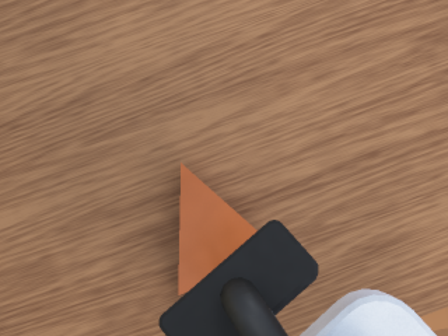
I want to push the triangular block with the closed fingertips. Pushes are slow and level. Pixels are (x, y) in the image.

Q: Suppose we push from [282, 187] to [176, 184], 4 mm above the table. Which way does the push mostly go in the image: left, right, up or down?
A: left

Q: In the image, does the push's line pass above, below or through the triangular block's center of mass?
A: Above it

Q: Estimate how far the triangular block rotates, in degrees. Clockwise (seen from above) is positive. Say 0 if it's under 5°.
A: -29
